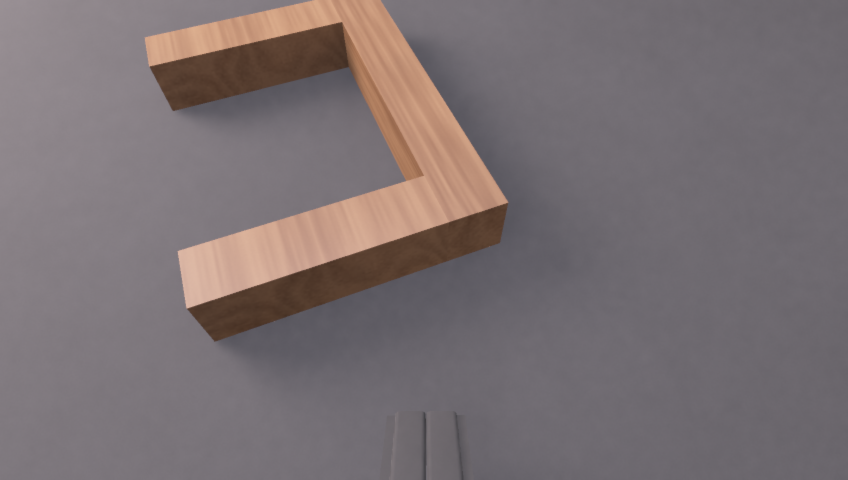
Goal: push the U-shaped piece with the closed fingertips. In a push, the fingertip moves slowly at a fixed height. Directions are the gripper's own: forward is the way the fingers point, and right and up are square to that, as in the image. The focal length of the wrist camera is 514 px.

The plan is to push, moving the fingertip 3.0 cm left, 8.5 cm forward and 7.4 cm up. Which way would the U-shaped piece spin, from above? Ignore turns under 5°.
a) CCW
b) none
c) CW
b
